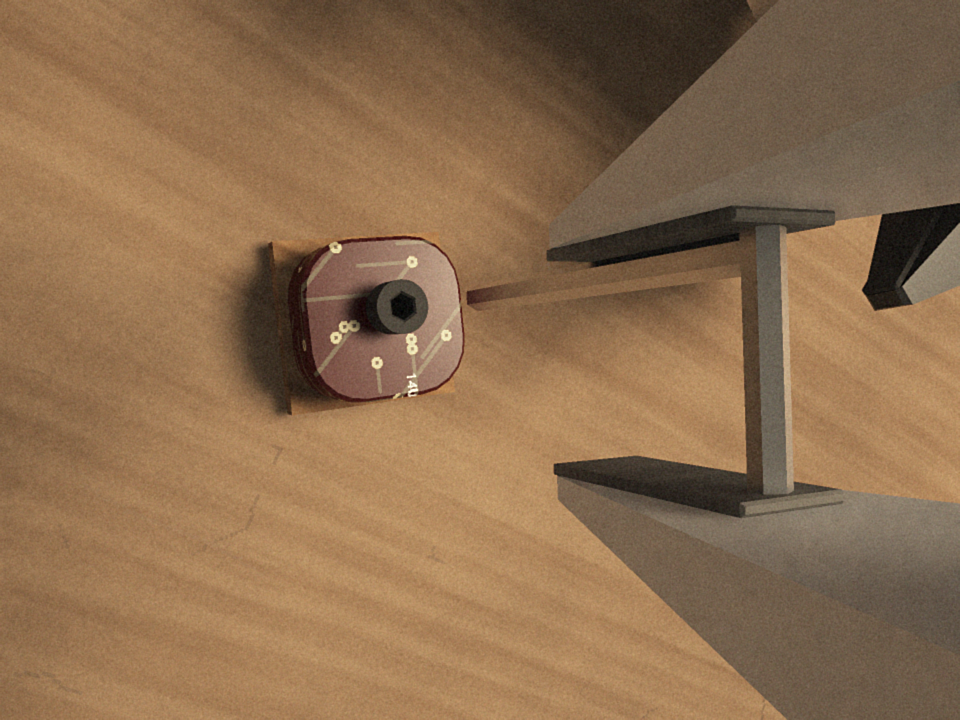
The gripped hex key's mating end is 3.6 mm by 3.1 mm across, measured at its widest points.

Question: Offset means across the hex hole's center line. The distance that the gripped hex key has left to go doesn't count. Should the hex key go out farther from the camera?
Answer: No

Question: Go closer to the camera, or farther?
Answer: Closer.

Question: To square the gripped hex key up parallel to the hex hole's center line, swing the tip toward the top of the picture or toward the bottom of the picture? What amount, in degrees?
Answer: 1 degree up

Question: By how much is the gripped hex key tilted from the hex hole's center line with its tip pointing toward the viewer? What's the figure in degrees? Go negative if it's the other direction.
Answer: -1

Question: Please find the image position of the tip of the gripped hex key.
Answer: (476, 298)

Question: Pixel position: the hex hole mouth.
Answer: (403, 306)

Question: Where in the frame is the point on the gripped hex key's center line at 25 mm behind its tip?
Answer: (570, 282)

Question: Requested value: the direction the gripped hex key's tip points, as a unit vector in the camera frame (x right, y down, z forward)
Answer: [-0.42, 0.00, 0.91]

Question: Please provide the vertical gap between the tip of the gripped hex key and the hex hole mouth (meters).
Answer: 0.0191

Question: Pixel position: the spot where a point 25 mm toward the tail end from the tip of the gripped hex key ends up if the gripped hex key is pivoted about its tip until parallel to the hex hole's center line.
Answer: (574, 285)

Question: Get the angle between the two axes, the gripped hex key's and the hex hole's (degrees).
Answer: 1
